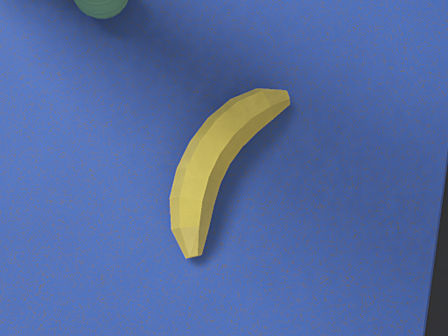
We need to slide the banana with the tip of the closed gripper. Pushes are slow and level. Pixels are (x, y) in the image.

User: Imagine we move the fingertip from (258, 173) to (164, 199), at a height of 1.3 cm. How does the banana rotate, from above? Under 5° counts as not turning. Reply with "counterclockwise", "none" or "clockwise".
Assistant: clockwise

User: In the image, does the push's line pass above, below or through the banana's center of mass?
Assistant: Below it

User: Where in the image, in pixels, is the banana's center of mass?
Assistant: (217, 157)

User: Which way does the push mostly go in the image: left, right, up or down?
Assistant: left
